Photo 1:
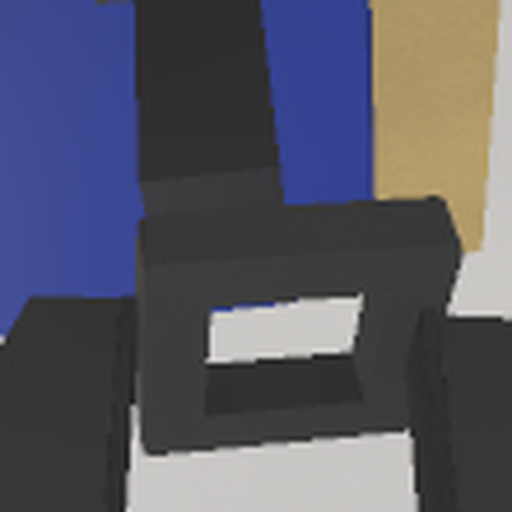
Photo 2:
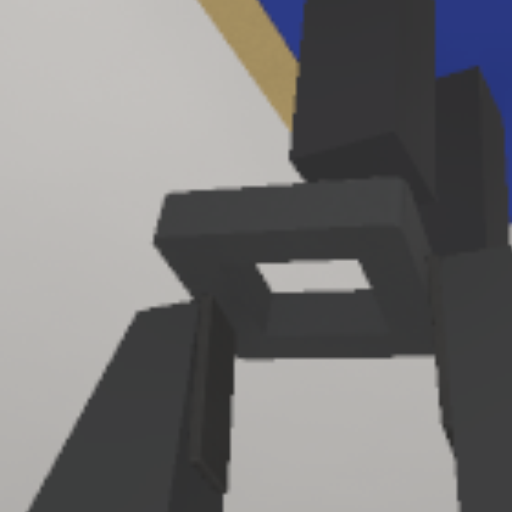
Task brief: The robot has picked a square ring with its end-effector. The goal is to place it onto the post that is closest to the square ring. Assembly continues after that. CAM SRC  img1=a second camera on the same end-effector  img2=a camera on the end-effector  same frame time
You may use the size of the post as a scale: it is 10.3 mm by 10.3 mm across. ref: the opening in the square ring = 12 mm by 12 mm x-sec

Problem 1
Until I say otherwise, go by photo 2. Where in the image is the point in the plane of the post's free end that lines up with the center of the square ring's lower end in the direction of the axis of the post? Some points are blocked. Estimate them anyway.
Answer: (320, 186)

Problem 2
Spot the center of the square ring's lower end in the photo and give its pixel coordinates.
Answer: (315, 254)

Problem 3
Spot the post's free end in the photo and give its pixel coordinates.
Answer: (363, 181)

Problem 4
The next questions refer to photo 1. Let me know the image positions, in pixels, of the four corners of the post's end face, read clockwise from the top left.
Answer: (138, 182), (280, 166), (290, 259), (159, 274)

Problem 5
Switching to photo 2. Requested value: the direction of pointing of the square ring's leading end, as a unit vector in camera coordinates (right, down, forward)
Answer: [0.13, -0.85, 0.51]

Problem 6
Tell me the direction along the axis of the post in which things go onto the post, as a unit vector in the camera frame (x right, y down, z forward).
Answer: [0.05, -0.83, 0.56]

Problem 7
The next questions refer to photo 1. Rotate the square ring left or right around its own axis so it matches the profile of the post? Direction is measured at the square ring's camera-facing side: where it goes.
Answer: left

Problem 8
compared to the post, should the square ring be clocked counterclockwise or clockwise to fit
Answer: counterclockwise

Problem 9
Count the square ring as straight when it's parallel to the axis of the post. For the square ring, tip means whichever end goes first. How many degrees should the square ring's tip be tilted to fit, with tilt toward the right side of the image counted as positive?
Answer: 5°

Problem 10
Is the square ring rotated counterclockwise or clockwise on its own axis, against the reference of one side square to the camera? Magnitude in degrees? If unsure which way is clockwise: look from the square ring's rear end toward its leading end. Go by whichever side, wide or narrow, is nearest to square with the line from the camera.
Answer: 14° clockwise

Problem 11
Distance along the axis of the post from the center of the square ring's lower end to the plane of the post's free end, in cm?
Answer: 0.8 cm

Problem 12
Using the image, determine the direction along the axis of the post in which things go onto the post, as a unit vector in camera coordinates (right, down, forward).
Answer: [-0.08, -0.79, 0.61]

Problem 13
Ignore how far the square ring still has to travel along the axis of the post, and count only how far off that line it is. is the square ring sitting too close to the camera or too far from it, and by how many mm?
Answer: too far from the camera, 1 mm

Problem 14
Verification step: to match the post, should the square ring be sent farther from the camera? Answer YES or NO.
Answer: NO

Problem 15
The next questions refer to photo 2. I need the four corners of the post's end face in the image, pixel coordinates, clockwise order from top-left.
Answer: (288, 160), (394, 130), (436, 201), (336, 226)

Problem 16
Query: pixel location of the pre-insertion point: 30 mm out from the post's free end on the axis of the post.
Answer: (350, 485)

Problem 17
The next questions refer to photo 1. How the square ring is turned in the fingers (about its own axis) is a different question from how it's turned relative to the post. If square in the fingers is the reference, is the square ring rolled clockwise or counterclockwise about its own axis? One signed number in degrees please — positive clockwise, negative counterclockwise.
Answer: 0

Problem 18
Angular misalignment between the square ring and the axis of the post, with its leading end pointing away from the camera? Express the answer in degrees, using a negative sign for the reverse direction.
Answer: 1

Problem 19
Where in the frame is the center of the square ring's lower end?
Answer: (281, 306)

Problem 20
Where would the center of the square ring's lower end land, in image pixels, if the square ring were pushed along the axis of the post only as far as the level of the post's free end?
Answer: (272, 224)

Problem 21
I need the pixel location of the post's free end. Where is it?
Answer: (217, 222)
